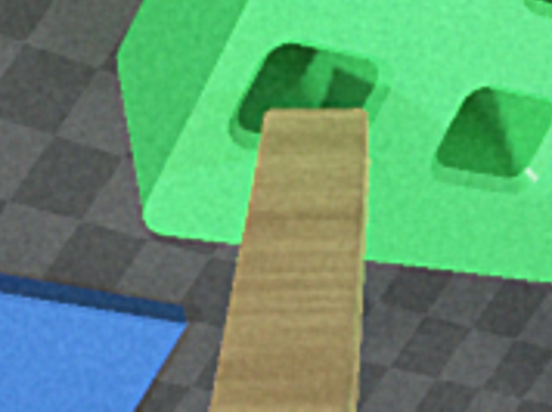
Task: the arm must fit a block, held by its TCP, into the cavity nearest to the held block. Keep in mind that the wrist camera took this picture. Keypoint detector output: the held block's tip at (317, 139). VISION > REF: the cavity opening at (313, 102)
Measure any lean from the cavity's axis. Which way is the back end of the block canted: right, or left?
It's canted left.
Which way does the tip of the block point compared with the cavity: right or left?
Right
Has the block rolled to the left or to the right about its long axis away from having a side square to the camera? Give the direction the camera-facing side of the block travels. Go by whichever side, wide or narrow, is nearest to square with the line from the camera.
Left
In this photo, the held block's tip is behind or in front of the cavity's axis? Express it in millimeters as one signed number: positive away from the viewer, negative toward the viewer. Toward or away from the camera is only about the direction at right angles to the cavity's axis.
1.5
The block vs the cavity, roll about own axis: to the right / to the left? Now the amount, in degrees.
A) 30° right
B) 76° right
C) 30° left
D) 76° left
C
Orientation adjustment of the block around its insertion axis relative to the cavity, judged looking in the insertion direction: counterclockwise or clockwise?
clockwise
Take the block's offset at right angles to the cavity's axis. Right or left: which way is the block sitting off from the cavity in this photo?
left
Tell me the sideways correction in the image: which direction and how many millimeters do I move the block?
Right, 1.4 mm
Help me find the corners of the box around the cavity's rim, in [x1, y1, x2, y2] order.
[231, 45, 390, 156]
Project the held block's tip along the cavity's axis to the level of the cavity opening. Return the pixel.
(307, 114)
